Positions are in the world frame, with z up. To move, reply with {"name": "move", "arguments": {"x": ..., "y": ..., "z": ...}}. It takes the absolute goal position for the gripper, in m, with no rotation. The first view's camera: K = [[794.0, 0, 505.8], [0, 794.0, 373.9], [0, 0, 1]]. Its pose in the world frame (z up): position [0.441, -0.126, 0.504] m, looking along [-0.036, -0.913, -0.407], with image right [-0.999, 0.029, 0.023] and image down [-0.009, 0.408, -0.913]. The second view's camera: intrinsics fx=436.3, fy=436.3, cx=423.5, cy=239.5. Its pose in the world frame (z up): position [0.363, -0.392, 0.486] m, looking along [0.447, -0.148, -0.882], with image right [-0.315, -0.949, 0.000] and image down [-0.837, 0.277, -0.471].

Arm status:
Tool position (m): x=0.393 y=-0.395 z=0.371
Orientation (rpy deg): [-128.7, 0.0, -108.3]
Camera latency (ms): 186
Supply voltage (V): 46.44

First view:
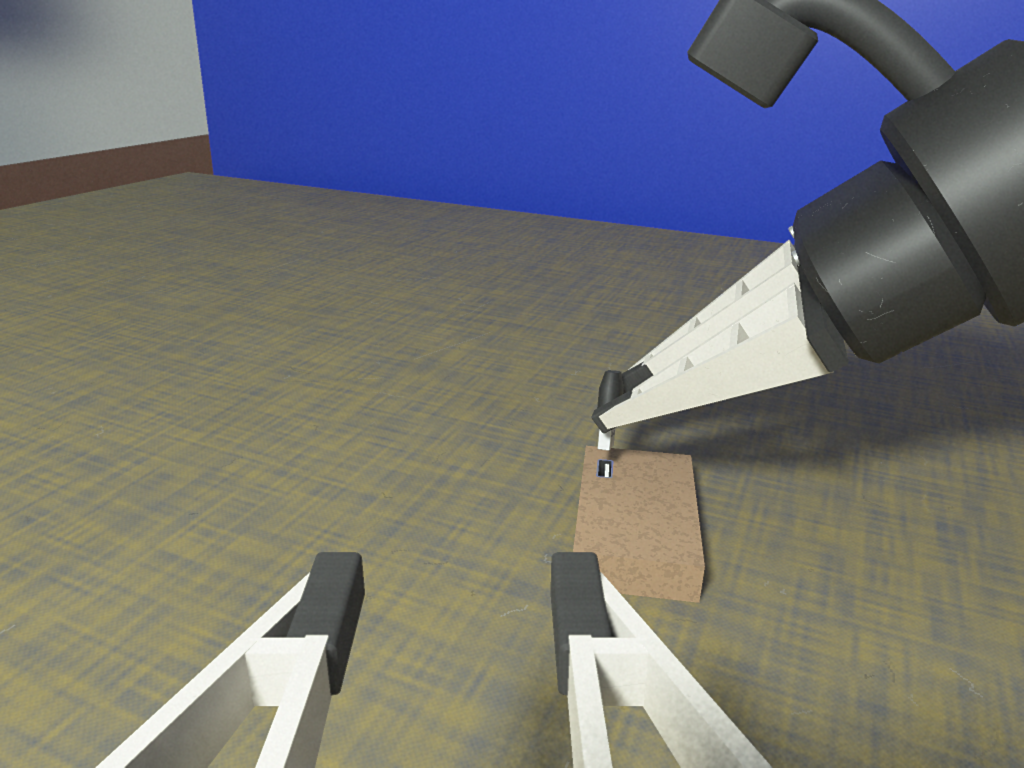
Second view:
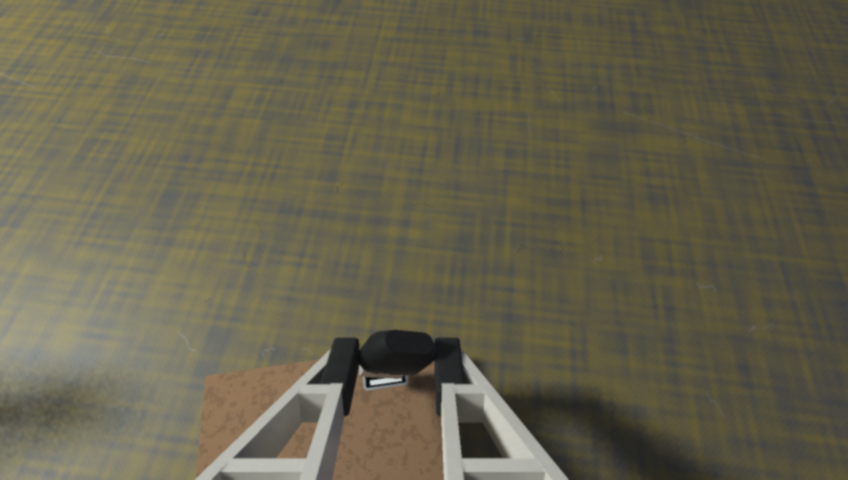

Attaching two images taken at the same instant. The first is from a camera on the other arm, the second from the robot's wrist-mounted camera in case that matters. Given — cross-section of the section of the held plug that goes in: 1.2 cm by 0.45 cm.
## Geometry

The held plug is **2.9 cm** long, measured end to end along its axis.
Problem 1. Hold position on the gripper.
{"name": "move", "arguments": {"x": 0.393, "y": -0.395, "z": 0.371}}
